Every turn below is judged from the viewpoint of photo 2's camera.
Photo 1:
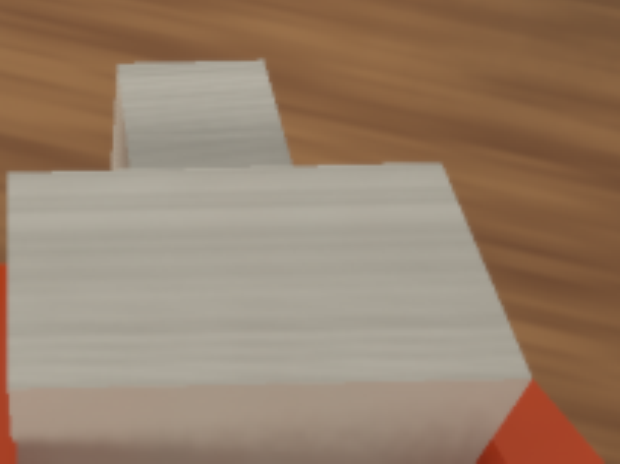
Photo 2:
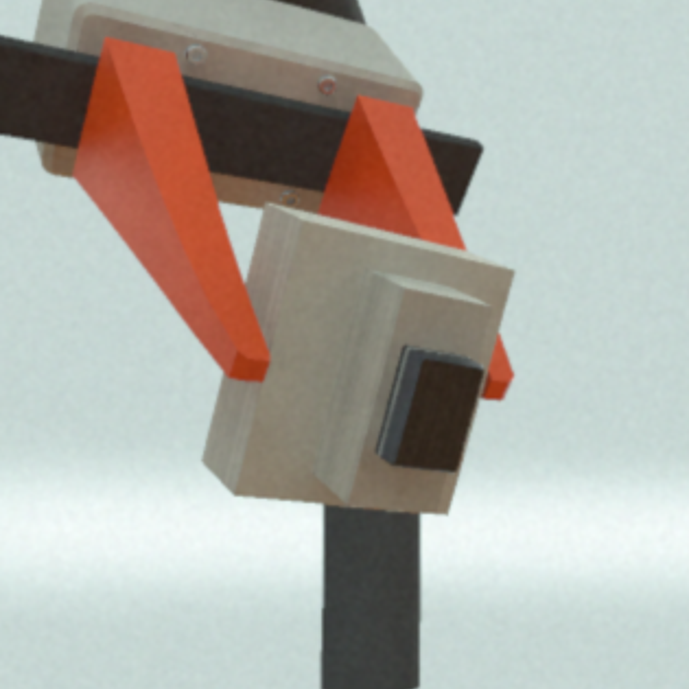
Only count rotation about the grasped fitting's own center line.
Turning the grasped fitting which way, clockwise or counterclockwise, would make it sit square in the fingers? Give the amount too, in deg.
counterclockwise, 4 degrees
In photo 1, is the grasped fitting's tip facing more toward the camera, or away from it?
away
